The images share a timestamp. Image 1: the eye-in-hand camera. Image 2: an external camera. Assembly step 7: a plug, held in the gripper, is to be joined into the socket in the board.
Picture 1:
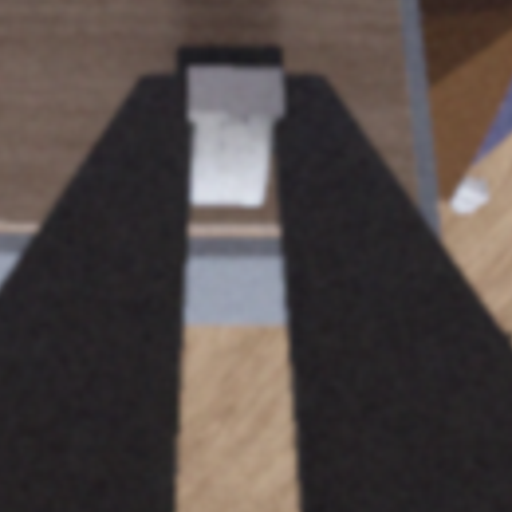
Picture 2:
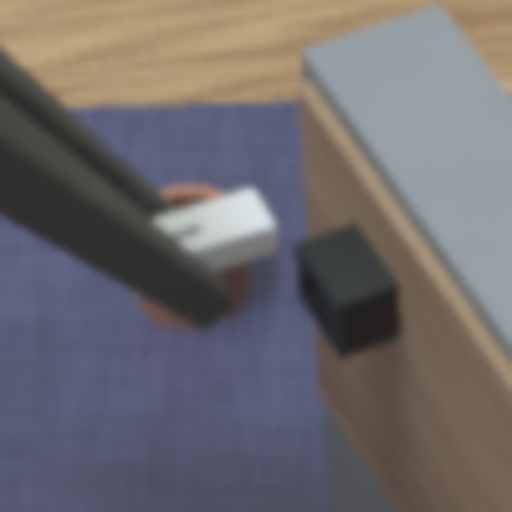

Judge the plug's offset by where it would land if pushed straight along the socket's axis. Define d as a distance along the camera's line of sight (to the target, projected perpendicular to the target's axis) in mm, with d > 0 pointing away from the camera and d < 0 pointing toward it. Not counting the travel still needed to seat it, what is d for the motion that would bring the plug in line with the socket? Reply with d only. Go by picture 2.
14.2
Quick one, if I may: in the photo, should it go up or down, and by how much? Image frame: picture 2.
Down, 12.7 mm
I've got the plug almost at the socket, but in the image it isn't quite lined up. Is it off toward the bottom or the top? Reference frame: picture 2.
top
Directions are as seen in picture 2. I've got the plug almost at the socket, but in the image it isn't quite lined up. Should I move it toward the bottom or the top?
bottom
